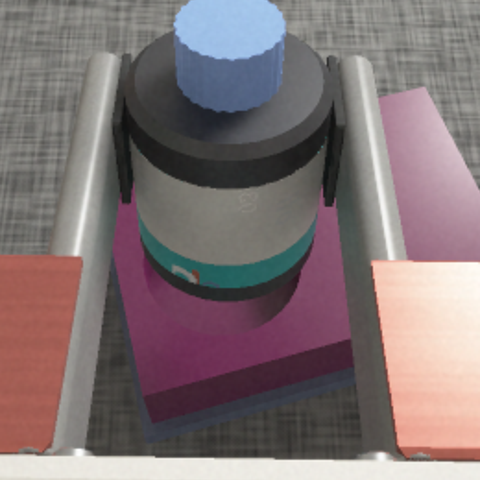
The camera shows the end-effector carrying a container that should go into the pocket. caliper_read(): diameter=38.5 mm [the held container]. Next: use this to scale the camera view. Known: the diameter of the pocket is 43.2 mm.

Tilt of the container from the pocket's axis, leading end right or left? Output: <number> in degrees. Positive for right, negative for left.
-2
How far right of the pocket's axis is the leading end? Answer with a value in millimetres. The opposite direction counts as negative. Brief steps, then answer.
Leading end at [227, 231], pocket at [222, 257]
Gap along the axis ≈ 40.5 mm
Pushed straight in, it lands at [229, 302]
Its miss has a component of 5.1 px right
Scale that way ≈ 3.74 px/mm
Offset = 5.1 / 3.74 = 1.4 mm
Answer: 1.4
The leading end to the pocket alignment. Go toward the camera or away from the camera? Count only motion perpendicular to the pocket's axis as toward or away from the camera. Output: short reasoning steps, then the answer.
Leading end at [227, 231], pocket at [222, 257]
Gap along the axis ≈ 40.5 mm
Pushed straight in, it lands at [229, 302]
Its miss has a component of 44.4 px toward the camera
Scale that way ≈ 3.51 px/mm
Offset = 44.4 / 3.51 = 12.6 mm
Answer: away
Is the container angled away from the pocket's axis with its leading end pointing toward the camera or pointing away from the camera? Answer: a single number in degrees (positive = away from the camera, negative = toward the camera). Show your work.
Leading end at [227, 231]
50 mm back along its center line: [229, 60]
If it were straight, that would be at [223, 99]
The difference has a component of 41.6 px away from the camera
At about 4.52 px/mm, that's 41.6 / 4.52 = 9.2 mm
Its rear end leans asin(9.2 / 50) = 11° that way, so its leading end points toward the camera
Answer: -11
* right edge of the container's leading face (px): [304, 230]
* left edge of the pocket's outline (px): [143, 261]
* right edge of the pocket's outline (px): [301, 254]
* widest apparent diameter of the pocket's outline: 158 px
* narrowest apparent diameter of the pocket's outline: 146 px
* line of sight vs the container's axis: 37°
